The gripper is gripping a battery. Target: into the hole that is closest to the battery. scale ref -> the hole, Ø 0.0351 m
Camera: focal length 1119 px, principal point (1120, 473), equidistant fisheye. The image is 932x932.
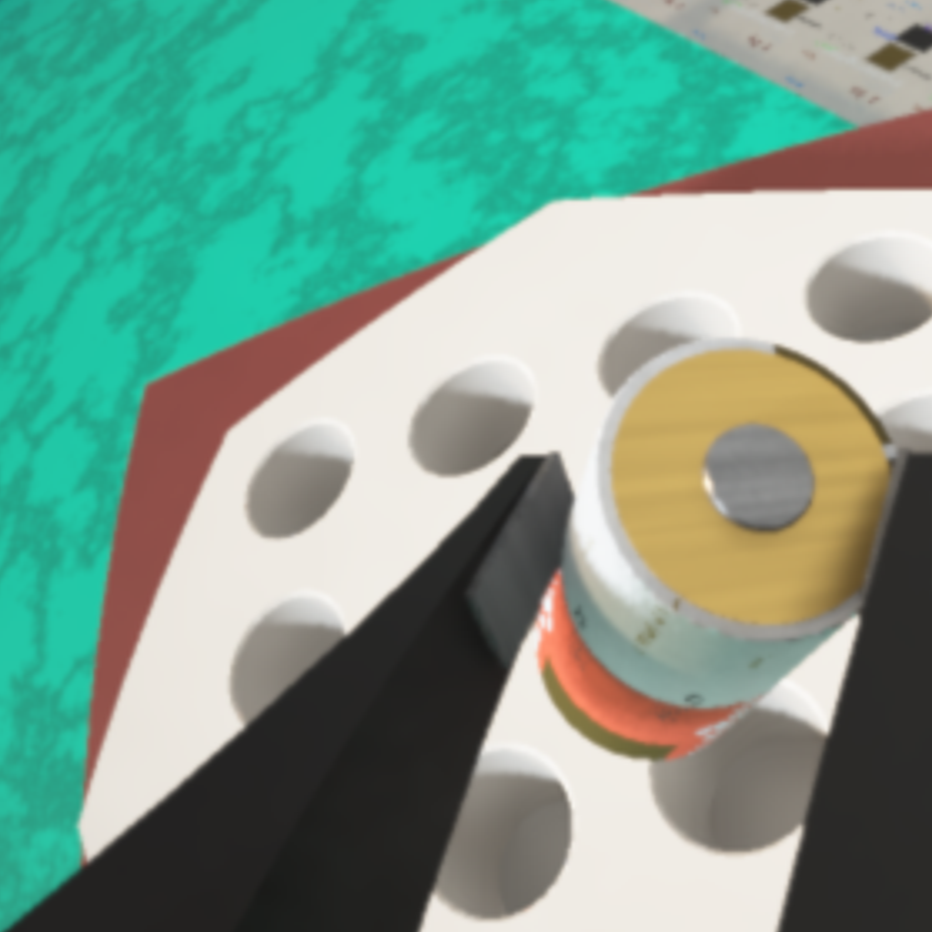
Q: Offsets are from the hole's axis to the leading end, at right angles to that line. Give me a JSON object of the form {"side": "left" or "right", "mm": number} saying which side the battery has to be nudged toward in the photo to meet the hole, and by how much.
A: {"side": "left", "mm": 2}

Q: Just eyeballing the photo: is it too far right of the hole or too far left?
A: It's too far right.

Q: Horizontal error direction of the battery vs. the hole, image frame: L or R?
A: R

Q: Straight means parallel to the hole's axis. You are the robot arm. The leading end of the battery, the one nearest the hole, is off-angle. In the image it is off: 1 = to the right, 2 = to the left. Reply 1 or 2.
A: 2

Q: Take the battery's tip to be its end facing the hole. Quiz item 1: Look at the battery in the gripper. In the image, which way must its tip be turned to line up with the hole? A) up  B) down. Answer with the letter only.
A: B

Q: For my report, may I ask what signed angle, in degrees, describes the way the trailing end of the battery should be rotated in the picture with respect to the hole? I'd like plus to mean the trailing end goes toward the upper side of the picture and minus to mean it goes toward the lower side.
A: +3.8°

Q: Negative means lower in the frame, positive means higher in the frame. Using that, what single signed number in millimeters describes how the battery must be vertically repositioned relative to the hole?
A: +1 mm
